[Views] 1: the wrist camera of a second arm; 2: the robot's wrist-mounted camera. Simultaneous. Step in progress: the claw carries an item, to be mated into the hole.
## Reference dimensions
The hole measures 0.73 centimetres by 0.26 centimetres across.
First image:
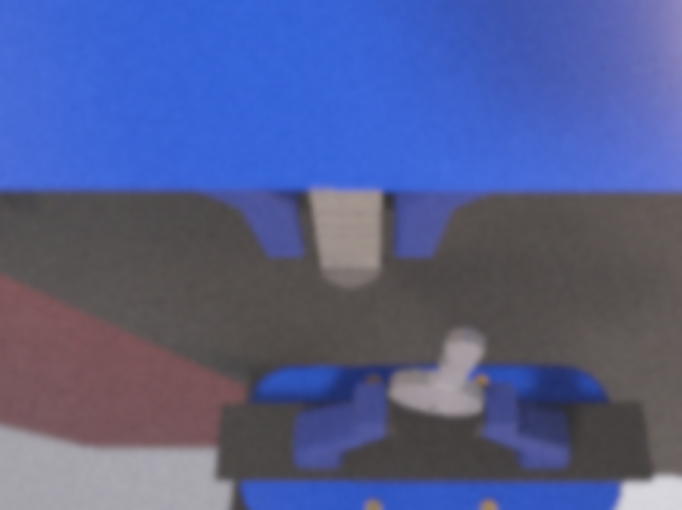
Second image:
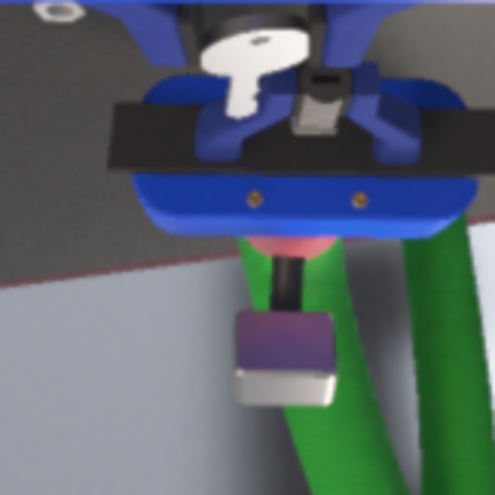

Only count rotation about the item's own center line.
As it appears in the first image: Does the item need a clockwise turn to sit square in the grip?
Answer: no
